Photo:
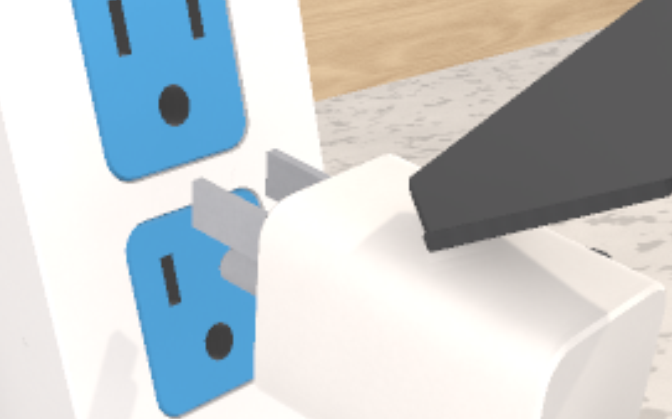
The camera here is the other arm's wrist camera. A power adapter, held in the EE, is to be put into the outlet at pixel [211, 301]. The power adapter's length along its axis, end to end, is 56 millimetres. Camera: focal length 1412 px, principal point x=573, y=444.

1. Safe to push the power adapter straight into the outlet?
Not yet. Tilt the power adapter's tail end 17° up in the image and 7° towards the camera, pivoting on its tip. Roll it 3° clockwise, as seen from its tail end. Shift the power adapter 11 mm down in the image and 11 mm away from the camera. Then slide it straight in.
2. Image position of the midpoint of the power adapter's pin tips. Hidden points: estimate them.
x=231, y=221
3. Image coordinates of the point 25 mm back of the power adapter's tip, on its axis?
x=381, y=301
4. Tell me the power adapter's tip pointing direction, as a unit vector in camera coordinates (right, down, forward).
[-0.82, -0.45, 0.36]
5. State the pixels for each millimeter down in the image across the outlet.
7.2
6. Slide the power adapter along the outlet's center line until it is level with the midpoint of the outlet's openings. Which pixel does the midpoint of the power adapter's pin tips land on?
x=161, y=213
